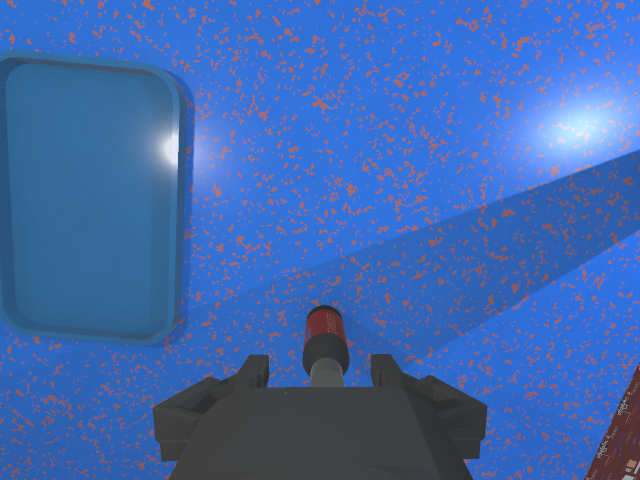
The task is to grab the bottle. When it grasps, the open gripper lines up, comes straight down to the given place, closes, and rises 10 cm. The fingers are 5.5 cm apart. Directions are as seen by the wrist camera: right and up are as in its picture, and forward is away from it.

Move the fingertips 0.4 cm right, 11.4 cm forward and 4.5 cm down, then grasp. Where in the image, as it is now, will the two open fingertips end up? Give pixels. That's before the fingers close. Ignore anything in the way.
[294, 364] and [354, 364]

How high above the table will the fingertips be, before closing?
10.1 cm

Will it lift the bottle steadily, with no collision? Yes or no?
Yes

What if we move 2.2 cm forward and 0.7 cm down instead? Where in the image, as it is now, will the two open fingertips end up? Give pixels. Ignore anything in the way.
[275, 361] and [364, 361]

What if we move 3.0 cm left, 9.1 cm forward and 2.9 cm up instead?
[251, 286] and [317, 286]

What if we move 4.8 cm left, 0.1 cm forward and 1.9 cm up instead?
[181, 329] and [282, 329]

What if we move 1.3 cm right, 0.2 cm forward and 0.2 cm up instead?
[293, 359] and [393, 358]

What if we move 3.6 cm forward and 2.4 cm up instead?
[278, 306] and [361, 306]

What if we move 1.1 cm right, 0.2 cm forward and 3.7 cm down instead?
[290, 431] and [390, 430]

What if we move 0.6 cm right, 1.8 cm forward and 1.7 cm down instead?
[283, 381] and [375, 380]

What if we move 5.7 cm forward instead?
[282, 333] and [357, 333]
